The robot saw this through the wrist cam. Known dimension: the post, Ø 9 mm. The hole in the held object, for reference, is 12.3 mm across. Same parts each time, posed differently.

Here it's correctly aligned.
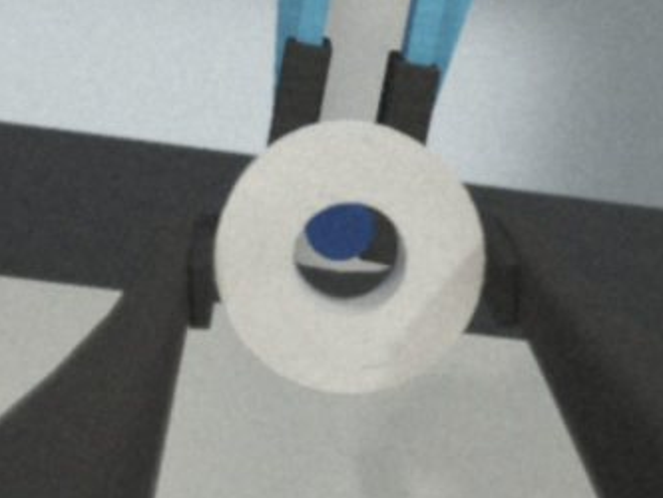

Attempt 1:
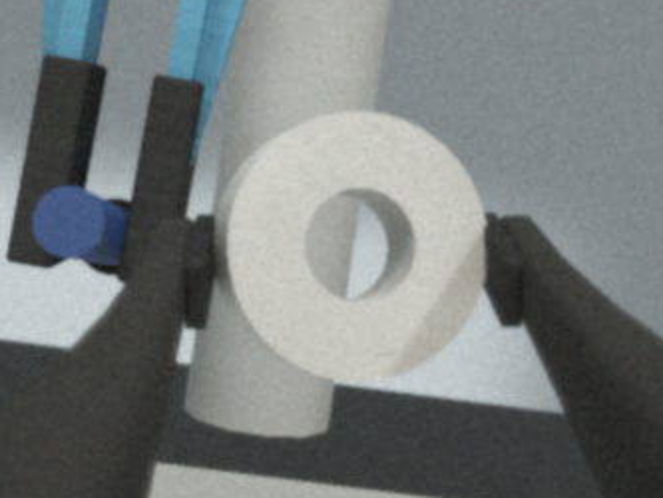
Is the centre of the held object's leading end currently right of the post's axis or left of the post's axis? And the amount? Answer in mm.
right, 33.2 mm
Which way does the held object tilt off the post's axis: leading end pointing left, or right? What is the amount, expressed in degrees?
left, 12°

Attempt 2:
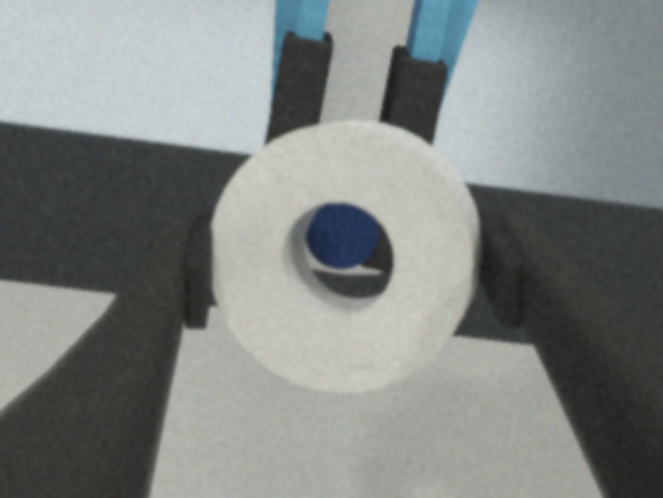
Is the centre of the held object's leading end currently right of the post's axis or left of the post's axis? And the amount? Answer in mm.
right, 1.5 mm
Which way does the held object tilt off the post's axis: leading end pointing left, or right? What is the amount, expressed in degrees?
right, 13°

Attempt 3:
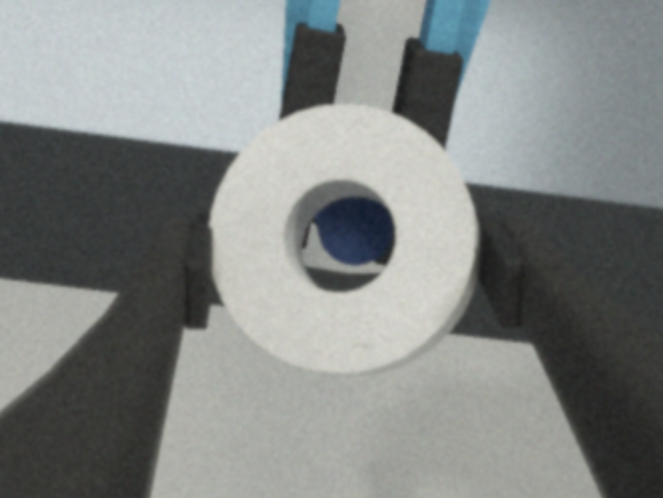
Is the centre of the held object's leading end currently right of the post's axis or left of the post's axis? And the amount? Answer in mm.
left, 0.3 mm
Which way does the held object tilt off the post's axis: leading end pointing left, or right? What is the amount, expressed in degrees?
right, 11°
